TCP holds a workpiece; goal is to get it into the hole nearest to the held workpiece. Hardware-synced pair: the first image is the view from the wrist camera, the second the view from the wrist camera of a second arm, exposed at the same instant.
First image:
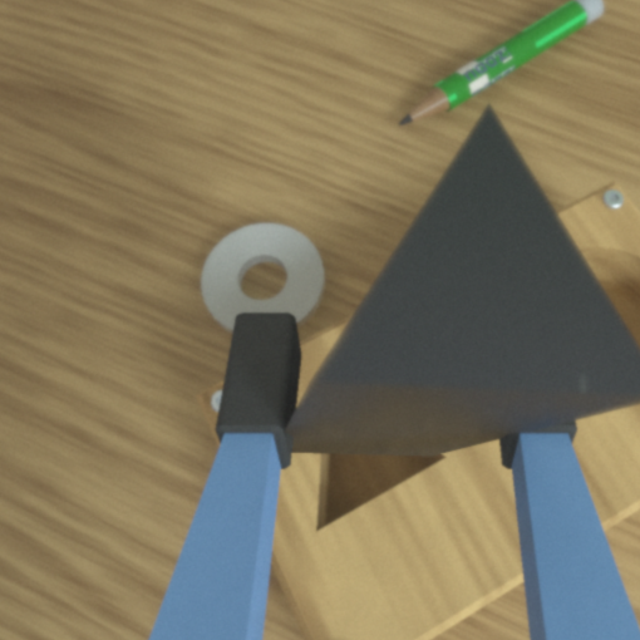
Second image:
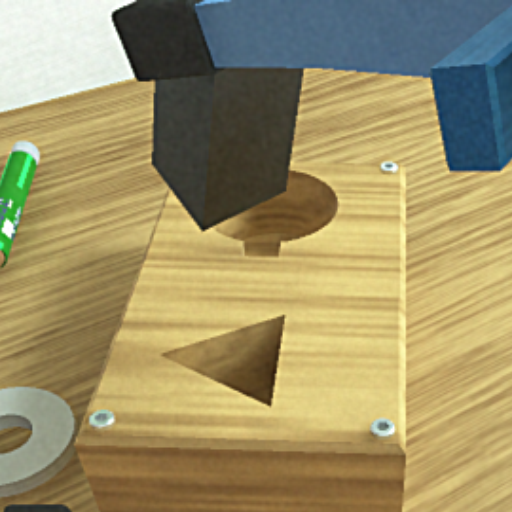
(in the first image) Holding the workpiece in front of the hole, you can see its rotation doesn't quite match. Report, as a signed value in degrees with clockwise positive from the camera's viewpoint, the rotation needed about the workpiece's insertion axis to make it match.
-29 degrees
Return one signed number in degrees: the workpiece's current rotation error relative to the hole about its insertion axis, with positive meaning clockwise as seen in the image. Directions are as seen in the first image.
29
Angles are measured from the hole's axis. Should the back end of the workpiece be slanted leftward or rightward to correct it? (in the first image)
It should be slanted leftward.
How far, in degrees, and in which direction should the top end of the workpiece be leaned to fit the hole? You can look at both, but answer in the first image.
11° to the left
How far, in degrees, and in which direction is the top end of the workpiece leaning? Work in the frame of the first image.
11° to the right
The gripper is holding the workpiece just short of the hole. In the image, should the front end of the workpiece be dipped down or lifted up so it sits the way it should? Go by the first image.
down
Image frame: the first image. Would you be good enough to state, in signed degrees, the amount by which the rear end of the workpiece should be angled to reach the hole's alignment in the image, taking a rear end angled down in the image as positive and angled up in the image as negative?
-7°
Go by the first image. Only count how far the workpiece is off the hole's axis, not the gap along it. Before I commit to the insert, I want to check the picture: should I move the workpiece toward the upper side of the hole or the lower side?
Move it toward the lower side in the picture.
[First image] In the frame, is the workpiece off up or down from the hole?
up
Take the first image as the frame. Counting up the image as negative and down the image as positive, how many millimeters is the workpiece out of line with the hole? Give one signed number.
-0.9 mm
